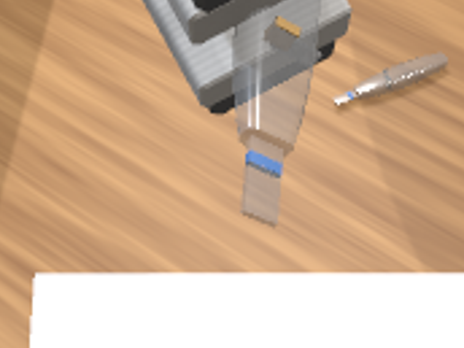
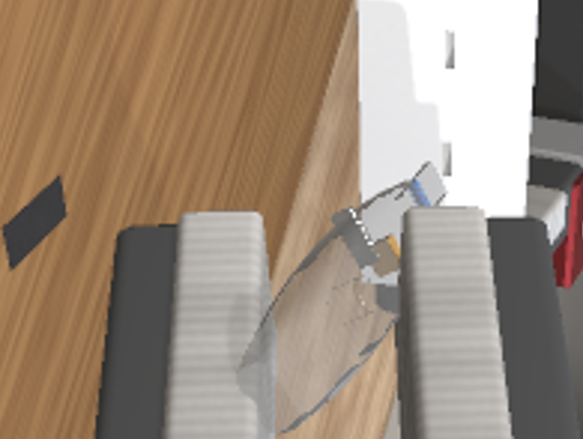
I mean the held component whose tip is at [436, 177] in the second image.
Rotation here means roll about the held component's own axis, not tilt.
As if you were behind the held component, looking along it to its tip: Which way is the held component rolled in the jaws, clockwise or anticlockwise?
anticlockwise
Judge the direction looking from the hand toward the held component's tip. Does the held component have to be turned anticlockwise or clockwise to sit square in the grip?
clockwise
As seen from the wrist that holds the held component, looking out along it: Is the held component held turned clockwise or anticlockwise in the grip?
anticlockwise
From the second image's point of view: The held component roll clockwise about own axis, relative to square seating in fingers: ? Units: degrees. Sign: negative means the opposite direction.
-30
